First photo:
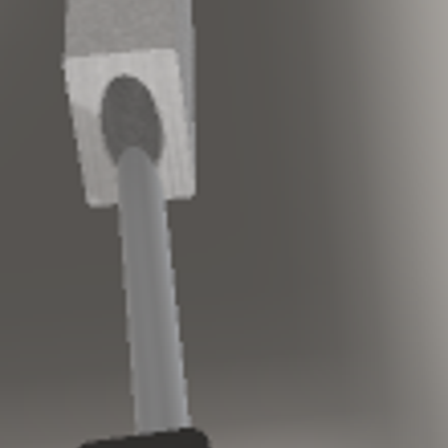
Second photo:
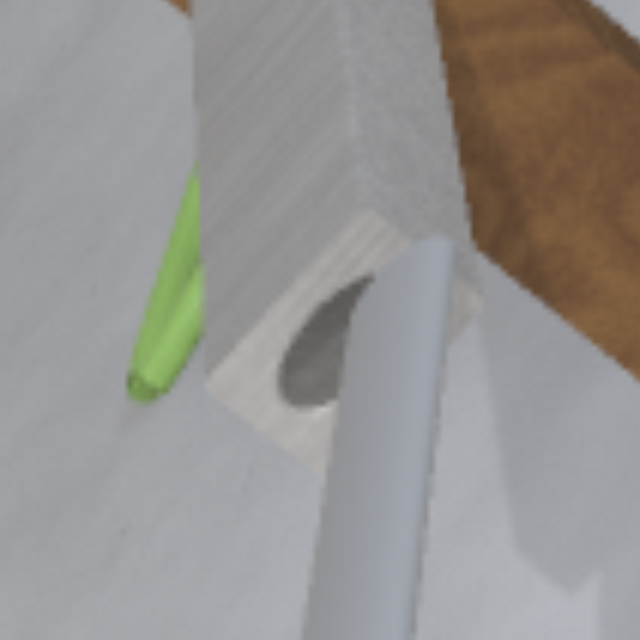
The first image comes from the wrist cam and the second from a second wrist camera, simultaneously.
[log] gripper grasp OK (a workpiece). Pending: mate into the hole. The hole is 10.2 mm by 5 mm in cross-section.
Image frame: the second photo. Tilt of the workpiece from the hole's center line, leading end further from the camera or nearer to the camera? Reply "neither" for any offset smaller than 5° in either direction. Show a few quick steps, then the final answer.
Leading end at (402, 294)
30 mm back along its center line: (364, 580)
If it were straight, that would be at (437, 554)
The difference has a component of 19.5 px further from the camera
At about 17.23 px/mm, that's 19.5 / 17.23 = 1.1 mm
Its tail end leans asin(1.1 / 30) = 2° that way, so its leading end points nearer to the camera
=> neither

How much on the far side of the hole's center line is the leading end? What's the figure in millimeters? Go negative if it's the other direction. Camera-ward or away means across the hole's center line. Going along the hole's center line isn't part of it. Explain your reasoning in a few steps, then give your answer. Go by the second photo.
The second photo: leading end at (402, 294), hole at (344, 345)
The first photo: leading end at (141, 193), hole at (131, 129)
Let g be the gap along the axis, d the offset away from the second photo's camera, and s the offset to the right in the second photo
s ≈ 3.7 mm
In the second photo it looks -2.5 mm out along the axis: 0.44 g + 0.9 d - 0.02 s = -2.5
In the first photo it looks 5.5 mm out along the axis: 0.52 g - 0.49 d + 0.7 s = 5.5
Solving: g = 2.1 mm, d = -3.7 mm
=> -3.7

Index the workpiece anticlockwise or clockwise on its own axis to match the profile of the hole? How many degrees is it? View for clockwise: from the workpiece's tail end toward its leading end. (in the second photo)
3° clockwise

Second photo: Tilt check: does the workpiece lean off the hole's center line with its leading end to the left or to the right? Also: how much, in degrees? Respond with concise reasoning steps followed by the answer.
Leading end at (402, 294)
30 mm back along its center line: (364, 580)
If it were straight, that would be at (437, 554)
The difference has a component of 75.3 px to the left
At about 19.33 px/mm, that's 75.3 / 19.33 = 3.9 mm
Its tail end leans asin(3.9 / 30) = 7° that way, so its leading end points to the right
=> 7° right

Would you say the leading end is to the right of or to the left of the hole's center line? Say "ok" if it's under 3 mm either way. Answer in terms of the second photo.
right

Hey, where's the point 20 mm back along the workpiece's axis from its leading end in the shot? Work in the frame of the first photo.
(151, 300)

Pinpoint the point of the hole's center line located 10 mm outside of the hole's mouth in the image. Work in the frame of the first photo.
(130, 191)

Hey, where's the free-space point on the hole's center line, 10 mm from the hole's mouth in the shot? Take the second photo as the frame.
(352, 425)

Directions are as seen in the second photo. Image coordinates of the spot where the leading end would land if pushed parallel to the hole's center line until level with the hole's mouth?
(400, 278)

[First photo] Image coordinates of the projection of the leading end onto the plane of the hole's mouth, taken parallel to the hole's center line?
(141, 180)

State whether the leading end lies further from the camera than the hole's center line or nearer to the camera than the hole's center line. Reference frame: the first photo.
further

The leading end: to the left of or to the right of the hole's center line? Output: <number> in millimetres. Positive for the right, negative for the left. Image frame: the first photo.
0.9

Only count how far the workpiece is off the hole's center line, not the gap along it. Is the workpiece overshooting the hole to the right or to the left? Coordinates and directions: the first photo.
right
